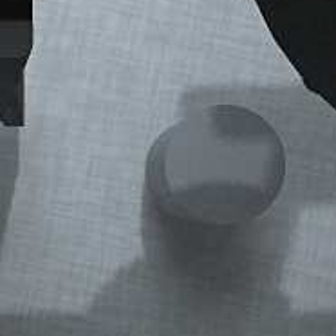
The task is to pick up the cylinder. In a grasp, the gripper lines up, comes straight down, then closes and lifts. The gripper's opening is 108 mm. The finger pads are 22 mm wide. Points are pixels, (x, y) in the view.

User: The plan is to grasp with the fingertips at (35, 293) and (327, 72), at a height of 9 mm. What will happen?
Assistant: It's held firmly, and lifts cleanly.
